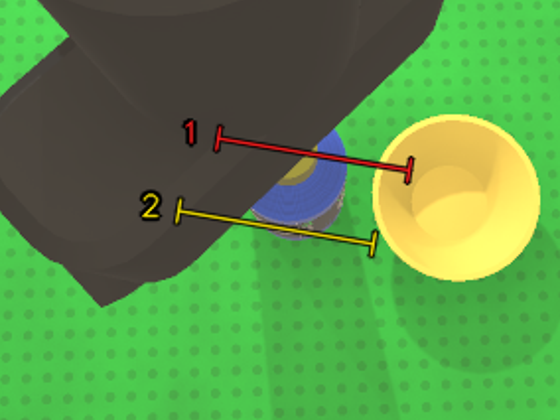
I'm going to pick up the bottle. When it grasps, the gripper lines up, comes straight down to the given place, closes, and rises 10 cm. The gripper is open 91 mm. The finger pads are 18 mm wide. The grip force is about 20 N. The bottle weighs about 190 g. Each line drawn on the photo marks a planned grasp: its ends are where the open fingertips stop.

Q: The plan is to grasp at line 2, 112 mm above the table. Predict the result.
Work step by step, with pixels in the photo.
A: Open fingertips: [178, 210] and [373, 244]
Way in: clear.
Between the pads: nothing. They close 10 mm to the side of it.
Answer: The fingers miss it, and close on air.
